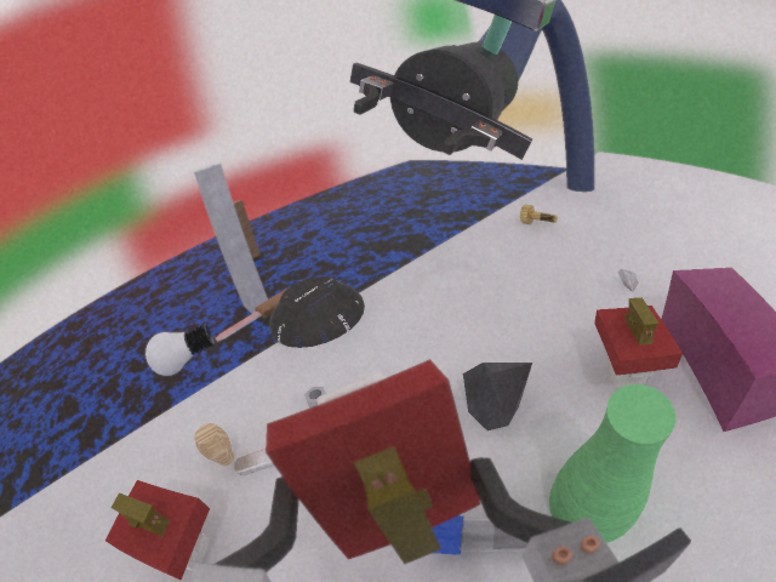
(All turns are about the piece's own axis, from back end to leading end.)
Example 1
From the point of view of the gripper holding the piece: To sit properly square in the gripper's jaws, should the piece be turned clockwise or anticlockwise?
clockwise
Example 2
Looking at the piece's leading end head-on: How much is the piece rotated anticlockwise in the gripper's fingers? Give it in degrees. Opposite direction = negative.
-16
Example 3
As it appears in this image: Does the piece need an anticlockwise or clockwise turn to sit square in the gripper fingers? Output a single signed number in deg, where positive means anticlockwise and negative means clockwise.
-16
